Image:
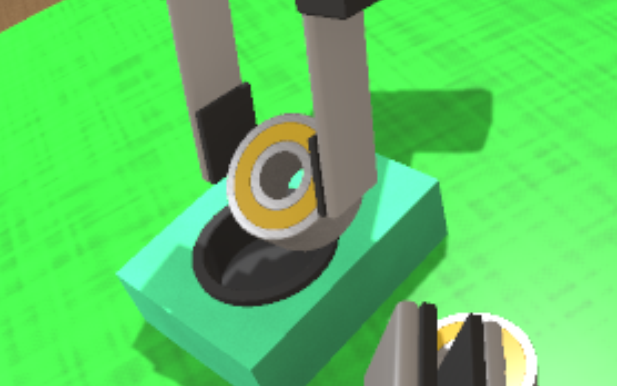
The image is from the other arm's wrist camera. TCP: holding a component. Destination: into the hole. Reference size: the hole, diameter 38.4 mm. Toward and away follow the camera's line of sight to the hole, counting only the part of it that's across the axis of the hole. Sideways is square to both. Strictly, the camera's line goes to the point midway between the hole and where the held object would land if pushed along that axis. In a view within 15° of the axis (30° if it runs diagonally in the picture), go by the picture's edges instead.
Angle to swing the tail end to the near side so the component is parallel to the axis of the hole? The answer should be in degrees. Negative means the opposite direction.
-22.7
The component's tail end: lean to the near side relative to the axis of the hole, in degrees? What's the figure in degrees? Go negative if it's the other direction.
22.7
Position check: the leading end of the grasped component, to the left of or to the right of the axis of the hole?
Right
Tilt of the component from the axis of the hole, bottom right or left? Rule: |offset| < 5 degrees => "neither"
Right
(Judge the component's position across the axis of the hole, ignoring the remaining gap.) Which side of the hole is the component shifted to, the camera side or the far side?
The far side, 1.9 mm.
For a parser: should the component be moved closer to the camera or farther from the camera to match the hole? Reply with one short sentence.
It should be moved closer to the camera.
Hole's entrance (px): [262, 240]
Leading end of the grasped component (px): [307, 189]
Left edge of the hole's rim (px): [205, 263]
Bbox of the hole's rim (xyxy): [204, 196, 323, 289]
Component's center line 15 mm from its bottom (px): [282, 176]
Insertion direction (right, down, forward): [0.14, 0.63, 0.76]
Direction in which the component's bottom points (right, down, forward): [0.34, 0.16, 0.93]
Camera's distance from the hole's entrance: 24.9 cm
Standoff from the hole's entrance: 11.0 mm
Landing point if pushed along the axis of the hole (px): [316, 215]
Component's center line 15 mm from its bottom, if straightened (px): [295, 152]
